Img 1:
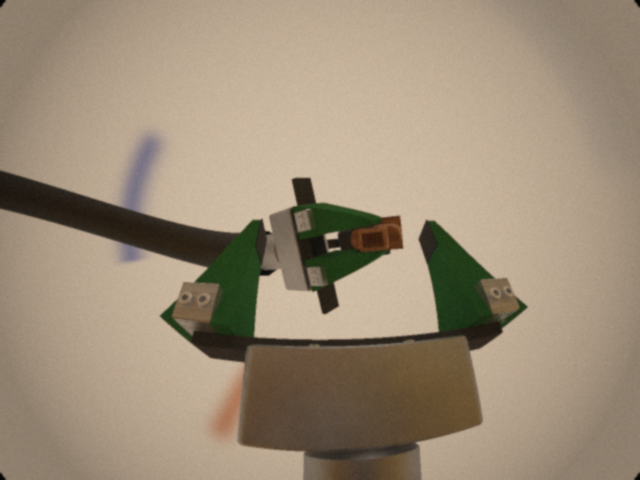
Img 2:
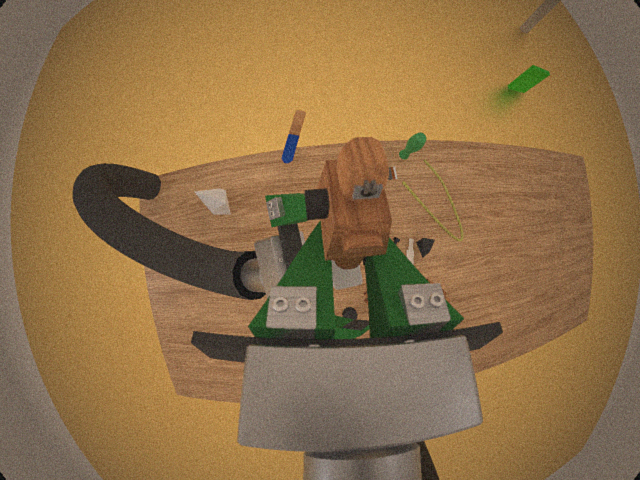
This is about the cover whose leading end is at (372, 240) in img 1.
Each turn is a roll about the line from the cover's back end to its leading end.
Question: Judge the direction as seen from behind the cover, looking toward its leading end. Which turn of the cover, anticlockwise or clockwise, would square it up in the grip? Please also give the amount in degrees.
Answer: 6° clockwise
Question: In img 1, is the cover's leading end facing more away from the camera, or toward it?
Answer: Toward
